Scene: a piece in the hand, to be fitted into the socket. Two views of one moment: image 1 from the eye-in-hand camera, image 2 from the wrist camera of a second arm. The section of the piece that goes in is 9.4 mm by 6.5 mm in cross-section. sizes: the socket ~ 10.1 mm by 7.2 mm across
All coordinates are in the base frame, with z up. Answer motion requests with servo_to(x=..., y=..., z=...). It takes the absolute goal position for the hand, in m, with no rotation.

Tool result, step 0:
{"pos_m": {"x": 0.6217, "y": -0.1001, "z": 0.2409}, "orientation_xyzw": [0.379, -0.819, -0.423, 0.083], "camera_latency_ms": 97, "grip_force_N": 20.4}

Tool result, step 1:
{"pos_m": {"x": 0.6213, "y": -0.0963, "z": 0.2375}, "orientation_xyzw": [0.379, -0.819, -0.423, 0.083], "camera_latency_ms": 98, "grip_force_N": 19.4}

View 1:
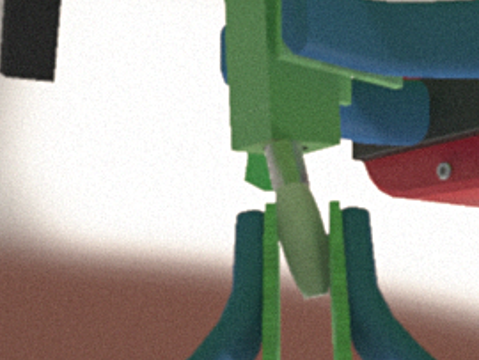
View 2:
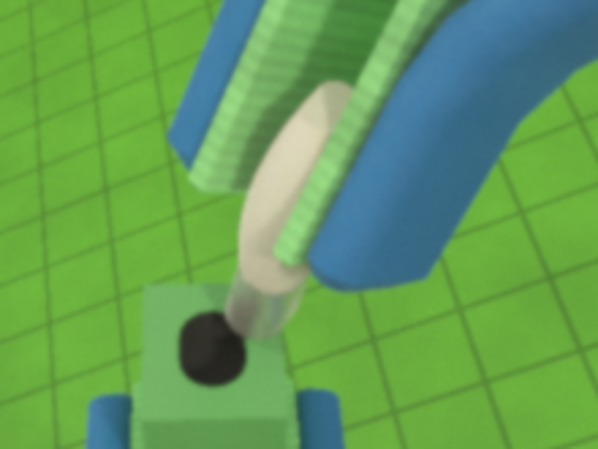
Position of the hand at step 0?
{"x": 0.6217, "y": -0.1001, "z": 0.2409}
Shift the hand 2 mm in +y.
servo_to(x=0.6213, y=-0.0943, z=0.2375)
